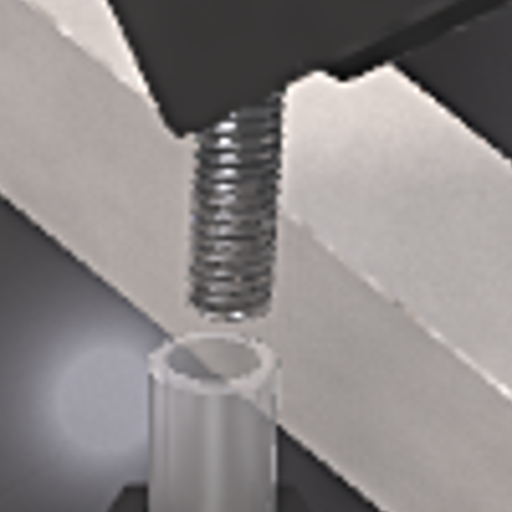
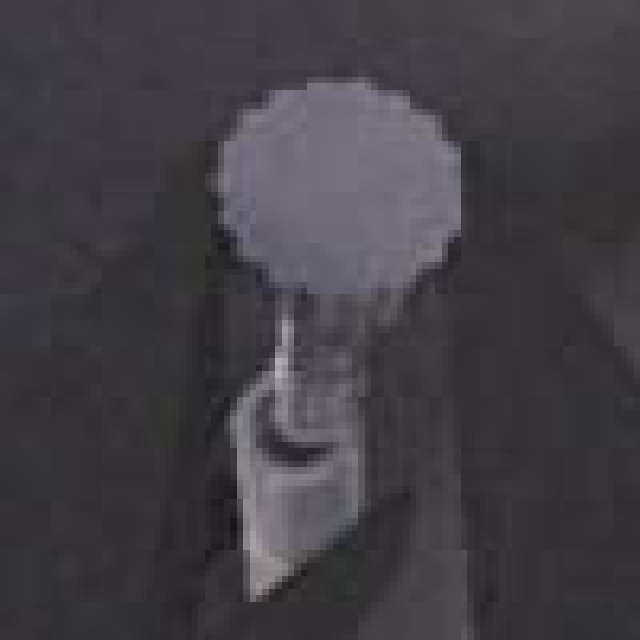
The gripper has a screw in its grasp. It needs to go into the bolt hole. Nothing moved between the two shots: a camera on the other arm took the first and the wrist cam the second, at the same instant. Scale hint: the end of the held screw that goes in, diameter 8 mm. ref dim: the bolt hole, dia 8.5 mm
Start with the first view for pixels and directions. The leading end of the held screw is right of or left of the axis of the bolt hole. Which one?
right

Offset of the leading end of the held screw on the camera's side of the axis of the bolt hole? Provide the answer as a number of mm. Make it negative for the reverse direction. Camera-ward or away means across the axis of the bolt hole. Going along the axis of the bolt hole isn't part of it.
-0.9
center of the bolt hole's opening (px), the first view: [213, 359]
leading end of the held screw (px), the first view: [228, 305]
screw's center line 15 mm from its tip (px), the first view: [237, 144]
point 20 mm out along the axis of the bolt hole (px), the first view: [216, 149]
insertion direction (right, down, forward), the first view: [-0.01, 0.90, 0.44]
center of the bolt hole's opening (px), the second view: [298, 423]
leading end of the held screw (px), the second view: [314, 405]
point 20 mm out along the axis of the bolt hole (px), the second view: [295, 326]
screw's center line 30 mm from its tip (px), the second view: [334, 243]
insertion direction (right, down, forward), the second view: [0.01, 0.60, 0.80]
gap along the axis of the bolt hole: 5.0 mm
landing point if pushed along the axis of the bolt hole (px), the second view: [314, 427]
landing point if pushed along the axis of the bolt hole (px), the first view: [227, 355]

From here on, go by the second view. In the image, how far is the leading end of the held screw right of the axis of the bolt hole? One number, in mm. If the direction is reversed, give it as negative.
1.5

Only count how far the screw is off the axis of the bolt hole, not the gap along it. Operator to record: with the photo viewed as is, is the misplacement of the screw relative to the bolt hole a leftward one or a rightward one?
Rightward
